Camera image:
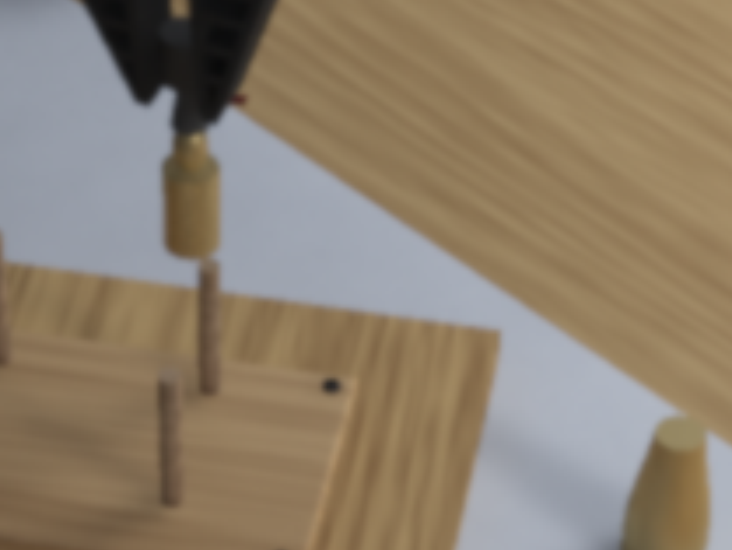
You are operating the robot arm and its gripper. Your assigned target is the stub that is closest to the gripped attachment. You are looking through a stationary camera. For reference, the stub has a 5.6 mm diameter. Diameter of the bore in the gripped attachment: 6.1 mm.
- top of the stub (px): (208, 264)
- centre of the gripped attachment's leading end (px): (191, 243)
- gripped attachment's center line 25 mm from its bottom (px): (190, 159)
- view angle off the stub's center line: 51.3°
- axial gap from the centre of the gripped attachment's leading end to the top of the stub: 8.6 mm
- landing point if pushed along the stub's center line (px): (192, 270)
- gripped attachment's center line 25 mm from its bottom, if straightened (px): (190, 159)
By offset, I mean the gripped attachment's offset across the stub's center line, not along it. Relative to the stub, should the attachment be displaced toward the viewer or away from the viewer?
Away from the viewer
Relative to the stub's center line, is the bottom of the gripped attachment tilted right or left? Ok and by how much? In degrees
0.0°
